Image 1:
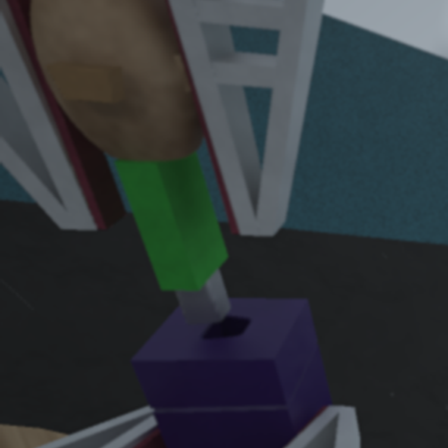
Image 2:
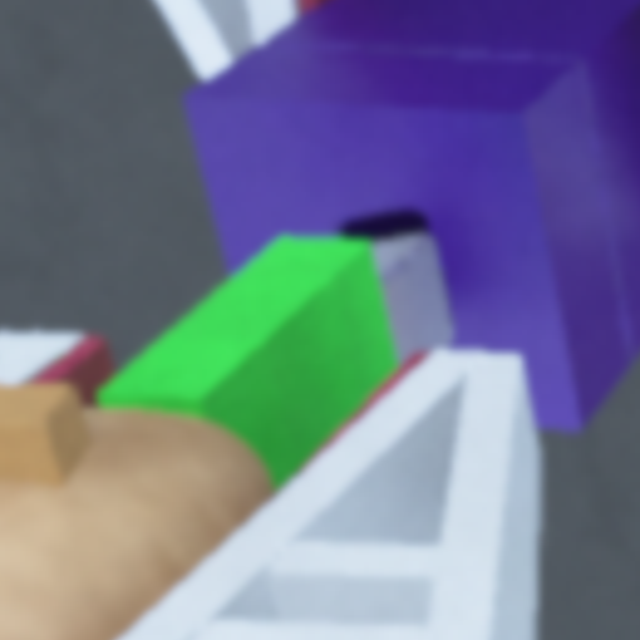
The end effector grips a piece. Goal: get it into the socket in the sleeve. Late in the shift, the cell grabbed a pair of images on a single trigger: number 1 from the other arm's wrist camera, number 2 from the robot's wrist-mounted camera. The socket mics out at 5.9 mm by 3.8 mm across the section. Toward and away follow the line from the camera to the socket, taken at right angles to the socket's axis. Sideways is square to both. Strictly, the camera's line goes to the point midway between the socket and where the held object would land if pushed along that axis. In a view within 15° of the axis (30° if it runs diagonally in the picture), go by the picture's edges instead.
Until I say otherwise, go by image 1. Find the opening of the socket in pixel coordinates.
(227, 326)
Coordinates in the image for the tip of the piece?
(210, 314)
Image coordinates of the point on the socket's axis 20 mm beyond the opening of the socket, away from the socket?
(171, 148)
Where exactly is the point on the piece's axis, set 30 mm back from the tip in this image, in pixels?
(110, 13)
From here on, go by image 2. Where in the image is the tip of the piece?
(406, 286)
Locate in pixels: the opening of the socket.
(391, 270)
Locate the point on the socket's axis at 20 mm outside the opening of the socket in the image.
(139, 512)
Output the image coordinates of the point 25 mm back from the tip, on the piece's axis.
(73, 615)
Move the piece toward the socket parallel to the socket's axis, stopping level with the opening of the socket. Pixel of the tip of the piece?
(422, 270)
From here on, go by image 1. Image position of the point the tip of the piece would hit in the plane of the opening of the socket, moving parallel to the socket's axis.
(214, 327)
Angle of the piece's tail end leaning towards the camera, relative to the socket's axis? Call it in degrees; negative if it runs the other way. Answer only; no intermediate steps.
0
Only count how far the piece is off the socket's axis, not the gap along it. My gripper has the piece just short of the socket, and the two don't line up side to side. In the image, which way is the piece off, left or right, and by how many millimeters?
Left, 1.2 mm
